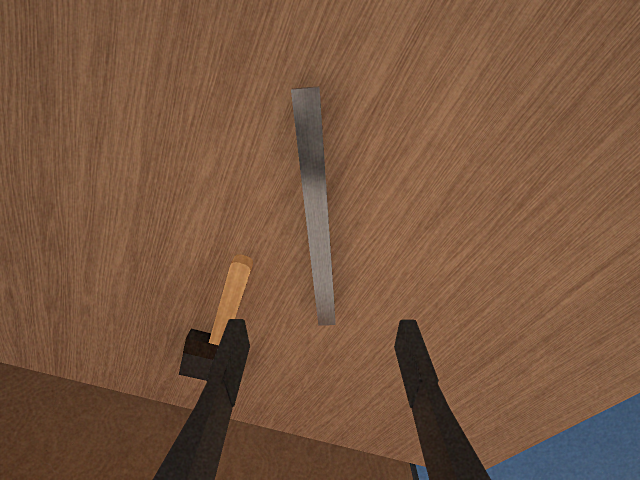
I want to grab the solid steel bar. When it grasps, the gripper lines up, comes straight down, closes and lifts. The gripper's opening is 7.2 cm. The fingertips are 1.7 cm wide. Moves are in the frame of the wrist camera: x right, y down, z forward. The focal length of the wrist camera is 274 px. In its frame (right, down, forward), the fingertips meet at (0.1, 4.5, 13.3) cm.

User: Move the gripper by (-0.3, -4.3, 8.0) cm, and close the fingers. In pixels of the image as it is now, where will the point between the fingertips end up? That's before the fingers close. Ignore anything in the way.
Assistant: (317, 243)

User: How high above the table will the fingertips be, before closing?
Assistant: 2.4 cm

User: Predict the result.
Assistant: The fingers miss it, and close on air.
